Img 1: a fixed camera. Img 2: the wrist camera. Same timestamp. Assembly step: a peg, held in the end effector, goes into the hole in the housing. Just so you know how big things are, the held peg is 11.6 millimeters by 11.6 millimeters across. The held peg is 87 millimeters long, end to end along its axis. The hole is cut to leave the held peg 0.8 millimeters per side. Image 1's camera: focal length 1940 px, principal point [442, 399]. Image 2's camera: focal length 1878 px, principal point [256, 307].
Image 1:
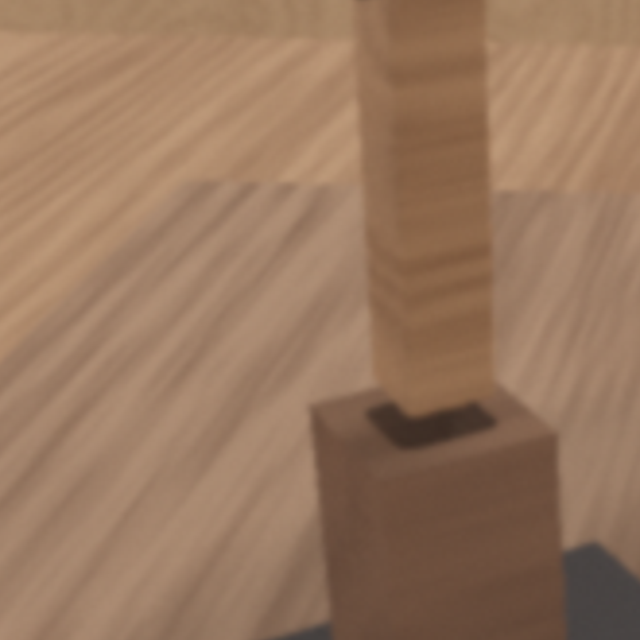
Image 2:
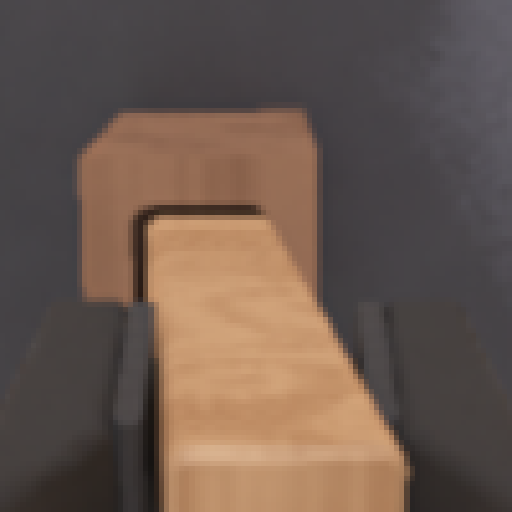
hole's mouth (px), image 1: [430, 418]
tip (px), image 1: [433, 388]
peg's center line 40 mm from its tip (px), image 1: [421, 70]
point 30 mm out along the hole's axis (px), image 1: [413, 183]
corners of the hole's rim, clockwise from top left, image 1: [358, 410], [456, 384], [503, 426], [402, 453]
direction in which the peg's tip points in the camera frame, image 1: [0.03, 0.86, 0.50]
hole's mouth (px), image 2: [200, 273]
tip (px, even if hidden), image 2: [210, 277]
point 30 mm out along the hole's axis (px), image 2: [189, 332]
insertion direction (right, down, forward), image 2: [0.00, -0.18, 0.98]
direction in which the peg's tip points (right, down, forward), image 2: [-0.07, -0.17, 0.98]
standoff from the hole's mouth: 4.3 mm
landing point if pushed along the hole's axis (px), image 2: [211, 270]
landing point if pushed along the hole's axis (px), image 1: [436, 421]

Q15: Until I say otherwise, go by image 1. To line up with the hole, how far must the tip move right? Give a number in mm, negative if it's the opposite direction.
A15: -0.7

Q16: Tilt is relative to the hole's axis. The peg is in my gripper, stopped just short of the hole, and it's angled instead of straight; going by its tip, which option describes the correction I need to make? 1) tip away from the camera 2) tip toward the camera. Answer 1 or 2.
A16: 2

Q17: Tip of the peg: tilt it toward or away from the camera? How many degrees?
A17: Toward, 4°

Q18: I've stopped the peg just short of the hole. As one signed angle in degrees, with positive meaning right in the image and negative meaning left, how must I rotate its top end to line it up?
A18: -2°

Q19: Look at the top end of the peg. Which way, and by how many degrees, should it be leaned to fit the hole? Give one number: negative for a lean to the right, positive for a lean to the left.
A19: +2°

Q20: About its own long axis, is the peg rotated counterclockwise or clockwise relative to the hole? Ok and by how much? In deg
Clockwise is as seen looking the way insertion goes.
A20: clockwise, 1°

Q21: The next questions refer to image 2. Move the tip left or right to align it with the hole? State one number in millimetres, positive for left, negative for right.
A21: 1.1
